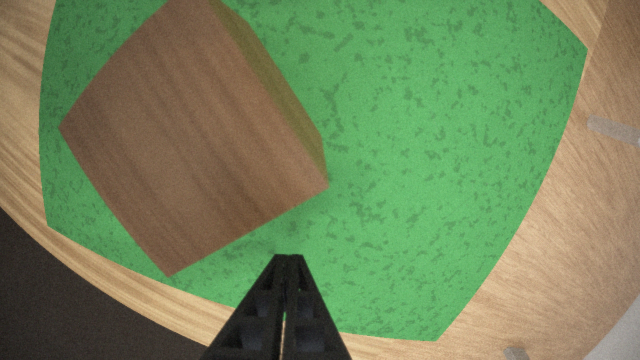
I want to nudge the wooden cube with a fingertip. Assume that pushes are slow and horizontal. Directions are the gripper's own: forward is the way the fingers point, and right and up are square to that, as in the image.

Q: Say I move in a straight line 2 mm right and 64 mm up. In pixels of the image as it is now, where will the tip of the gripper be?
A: (290, 123)

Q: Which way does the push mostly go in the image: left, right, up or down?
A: up

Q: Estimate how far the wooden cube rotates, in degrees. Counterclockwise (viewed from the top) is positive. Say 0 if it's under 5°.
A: 27
